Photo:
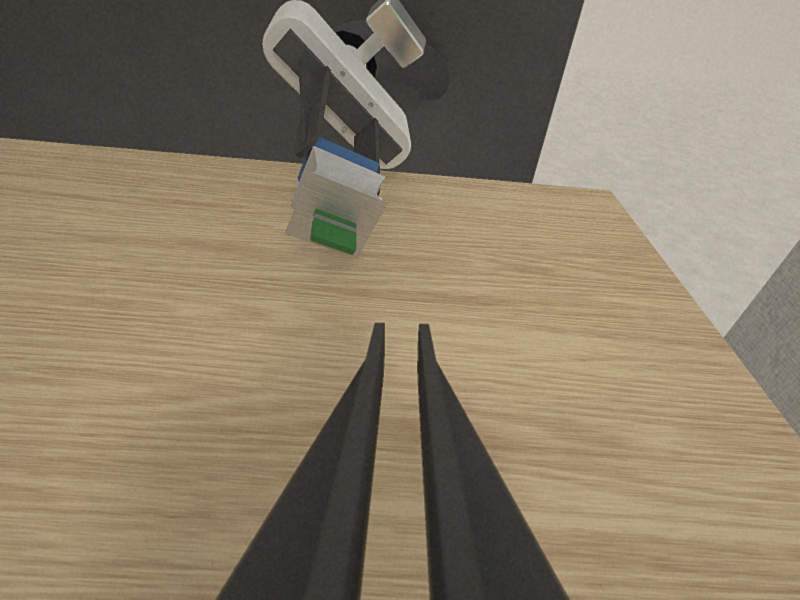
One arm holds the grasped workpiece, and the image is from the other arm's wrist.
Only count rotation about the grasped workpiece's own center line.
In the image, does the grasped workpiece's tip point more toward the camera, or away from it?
Toward
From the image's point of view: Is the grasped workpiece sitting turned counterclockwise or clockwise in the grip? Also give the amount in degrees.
22 degrees counterclockwise
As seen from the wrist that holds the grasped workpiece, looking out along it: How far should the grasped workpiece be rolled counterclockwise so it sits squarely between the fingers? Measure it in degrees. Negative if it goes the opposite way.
+22
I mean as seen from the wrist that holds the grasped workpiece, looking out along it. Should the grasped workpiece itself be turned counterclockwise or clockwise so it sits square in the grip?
Counterclockwise
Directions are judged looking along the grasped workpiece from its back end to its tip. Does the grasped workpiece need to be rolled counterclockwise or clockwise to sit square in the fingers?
Counterclockwise
